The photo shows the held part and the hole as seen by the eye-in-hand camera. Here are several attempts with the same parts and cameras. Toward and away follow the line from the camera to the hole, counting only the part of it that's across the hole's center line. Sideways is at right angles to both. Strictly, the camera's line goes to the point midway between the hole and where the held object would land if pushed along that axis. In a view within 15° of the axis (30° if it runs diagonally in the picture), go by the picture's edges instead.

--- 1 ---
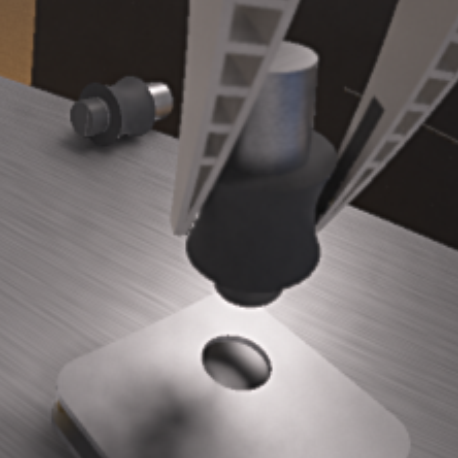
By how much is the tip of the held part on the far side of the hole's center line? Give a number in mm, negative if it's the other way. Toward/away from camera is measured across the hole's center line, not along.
3
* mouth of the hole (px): x=236, y=361

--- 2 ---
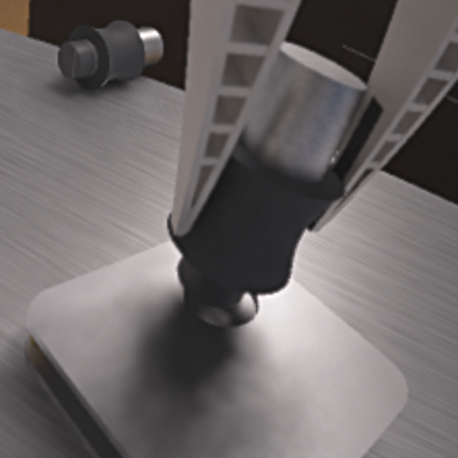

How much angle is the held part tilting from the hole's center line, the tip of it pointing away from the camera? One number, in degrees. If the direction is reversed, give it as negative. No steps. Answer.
-5.9

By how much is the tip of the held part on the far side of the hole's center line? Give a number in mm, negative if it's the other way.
-3
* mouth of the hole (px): x=221, y=296

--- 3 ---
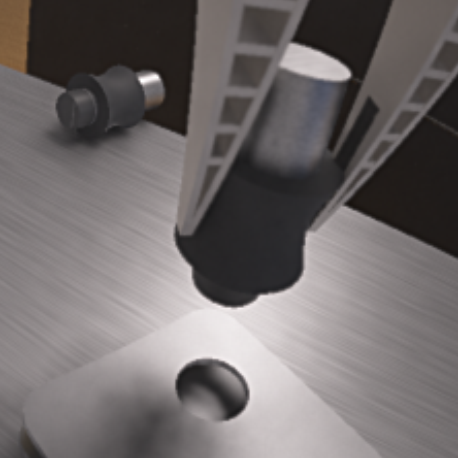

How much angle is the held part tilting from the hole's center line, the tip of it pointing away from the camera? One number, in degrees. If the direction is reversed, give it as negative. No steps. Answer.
-0.8

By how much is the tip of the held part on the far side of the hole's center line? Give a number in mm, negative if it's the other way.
12
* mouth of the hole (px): x=213, y=388

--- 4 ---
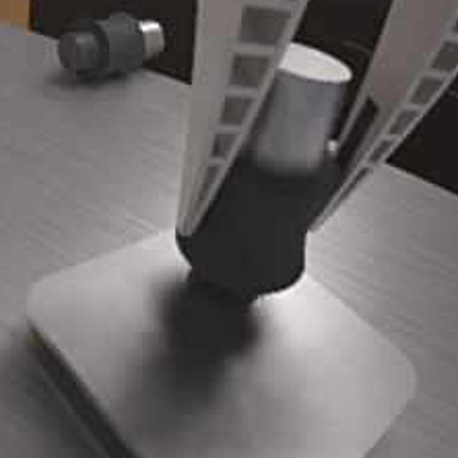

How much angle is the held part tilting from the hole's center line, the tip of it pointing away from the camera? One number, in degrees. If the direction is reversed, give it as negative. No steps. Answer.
0.0

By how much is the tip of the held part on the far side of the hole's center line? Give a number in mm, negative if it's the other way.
0
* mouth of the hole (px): x=226, y=284

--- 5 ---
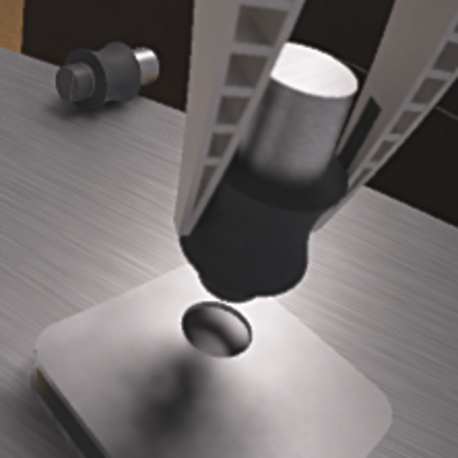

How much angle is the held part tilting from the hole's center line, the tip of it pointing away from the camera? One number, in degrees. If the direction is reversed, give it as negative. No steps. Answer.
6.2

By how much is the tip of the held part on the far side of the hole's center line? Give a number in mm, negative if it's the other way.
1
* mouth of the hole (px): x=217, y=328

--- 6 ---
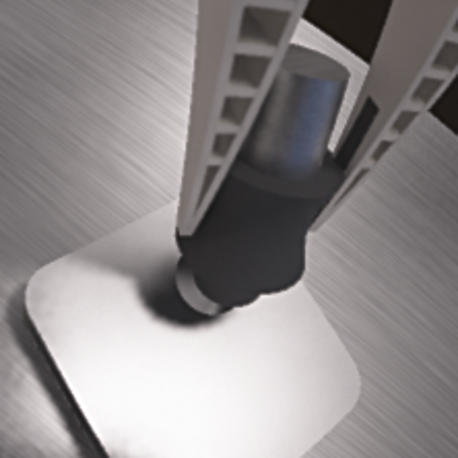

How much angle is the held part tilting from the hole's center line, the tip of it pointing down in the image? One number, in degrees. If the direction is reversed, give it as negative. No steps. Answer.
25.8

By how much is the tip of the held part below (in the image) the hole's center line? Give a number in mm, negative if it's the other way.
5
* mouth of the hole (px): x=211, y=277
